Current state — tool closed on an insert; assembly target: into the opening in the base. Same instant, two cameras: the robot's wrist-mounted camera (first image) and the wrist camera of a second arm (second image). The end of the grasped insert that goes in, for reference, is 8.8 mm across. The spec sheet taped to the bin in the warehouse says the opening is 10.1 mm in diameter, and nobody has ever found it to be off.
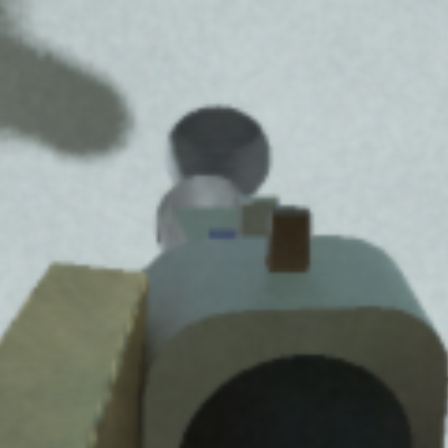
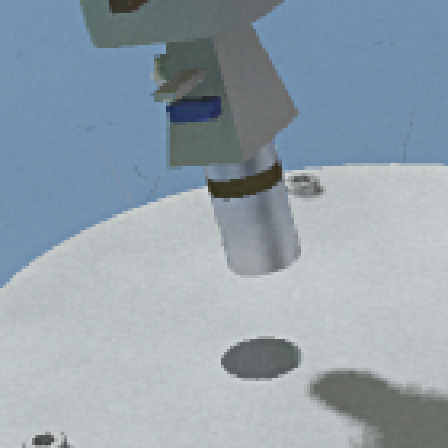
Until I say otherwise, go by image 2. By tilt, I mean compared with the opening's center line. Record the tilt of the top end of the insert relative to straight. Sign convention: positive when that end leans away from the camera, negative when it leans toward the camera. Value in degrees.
5°
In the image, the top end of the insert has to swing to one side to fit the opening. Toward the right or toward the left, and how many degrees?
Toward the right, 8°
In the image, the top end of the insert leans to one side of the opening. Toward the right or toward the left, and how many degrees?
Toward the left, 8°
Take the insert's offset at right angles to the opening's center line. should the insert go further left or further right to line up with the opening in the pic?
further left
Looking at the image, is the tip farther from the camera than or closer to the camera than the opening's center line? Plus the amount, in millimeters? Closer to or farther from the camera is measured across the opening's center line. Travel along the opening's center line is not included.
farther, 1 mm
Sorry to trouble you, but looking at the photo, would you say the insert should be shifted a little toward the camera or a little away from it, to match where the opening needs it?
toward
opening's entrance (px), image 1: (217, 156)
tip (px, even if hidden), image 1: (203, 220)
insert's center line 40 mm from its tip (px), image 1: (289, 444)
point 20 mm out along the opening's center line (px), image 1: (213, 237)
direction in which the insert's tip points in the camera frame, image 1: [-0.21, -0.48, 0.85]
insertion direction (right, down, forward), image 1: [-0.04, -0.47, 0.88]
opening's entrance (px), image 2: (261, 358)
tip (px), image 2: (265, 261)
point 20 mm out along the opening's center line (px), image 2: (248, 211)
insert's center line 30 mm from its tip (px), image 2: (203, 16)
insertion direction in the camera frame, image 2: [0.06, 0.85, 0.53]
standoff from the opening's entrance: 13 mm
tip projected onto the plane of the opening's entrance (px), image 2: (273, 354)
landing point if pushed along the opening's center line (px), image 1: (206, 169)
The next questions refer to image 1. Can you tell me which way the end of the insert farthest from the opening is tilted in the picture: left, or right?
Right
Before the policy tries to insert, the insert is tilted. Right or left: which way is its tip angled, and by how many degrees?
Left, 10 degrees
